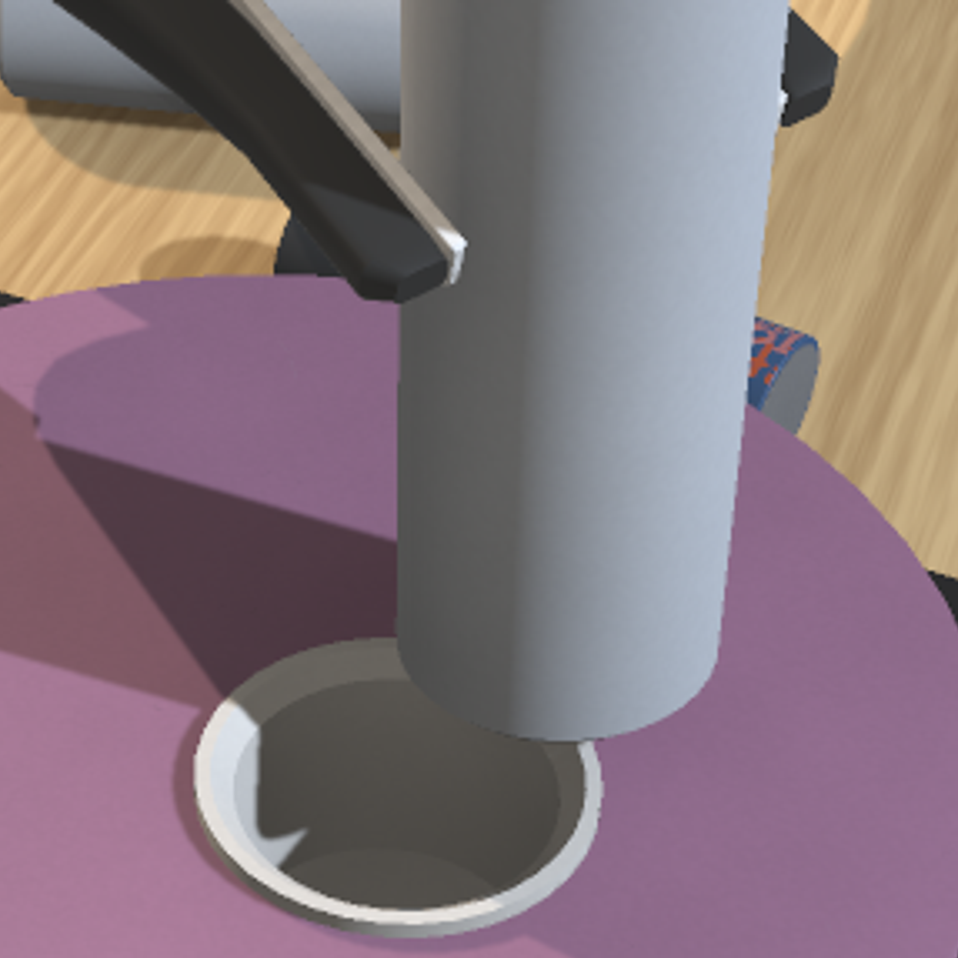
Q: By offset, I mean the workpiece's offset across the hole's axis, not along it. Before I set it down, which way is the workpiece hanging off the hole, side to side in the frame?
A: Right
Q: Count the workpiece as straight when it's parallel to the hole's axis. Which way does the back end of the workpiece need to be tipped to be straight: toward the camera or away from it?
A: The back end needs to be tipped toward the camera.
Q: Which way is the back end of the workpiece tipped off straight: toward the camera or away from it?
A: The back end is tipped away from the camera.
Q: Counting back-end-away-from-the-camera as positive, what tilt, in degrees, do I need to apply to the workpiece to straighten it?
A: -2.6 degrees
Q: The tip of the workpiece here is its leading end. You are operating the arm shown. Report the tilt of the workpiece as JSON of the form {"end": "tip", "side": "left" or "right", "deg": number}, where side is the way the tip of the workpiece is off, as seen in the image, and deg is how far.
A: {"end": "tip", "side": "right", "deg": 2.9}
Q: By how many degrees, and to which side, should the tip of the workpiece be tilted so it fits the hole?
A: 2.9° to the left
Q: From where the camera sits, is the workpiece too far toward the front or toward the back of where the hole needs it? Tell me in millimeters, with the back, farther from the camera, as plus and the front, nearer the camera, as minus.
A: +13.7 mm
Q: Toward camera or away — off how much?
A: 13.7 mm away from the camera.
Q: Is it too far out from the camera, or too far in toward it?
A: Too far out from the camera, 13.7 mm.
